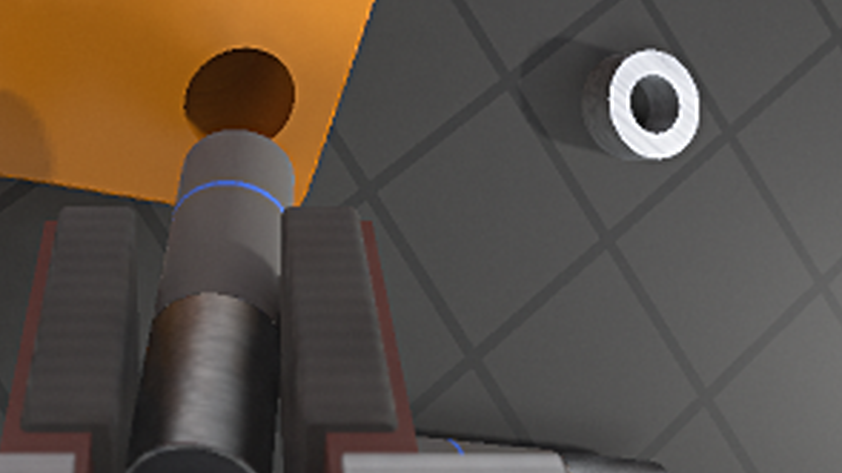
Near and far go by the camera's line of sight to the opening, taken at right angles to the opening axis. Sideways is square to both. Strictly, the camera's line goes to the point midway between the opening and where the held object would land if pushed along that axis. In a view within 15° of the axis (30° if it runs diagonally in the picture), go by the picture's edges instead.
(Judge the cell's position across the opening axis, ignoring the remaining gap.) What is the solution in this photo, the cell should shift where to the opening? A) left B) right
B

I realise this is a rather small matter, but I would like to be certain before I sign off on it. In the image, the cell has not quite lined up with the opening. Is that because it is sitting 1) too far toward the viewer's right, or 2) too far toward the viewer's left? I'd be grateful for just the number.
2

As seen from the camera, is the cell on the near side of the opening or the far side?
far

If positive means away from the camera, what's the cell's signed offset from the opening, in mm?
+1.9 mm

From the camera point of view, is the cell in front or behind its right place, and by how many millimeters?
Behind, 1.9 mm

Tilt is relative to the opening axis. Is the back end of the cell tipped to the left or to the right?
left

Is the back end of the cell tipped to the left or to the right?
left
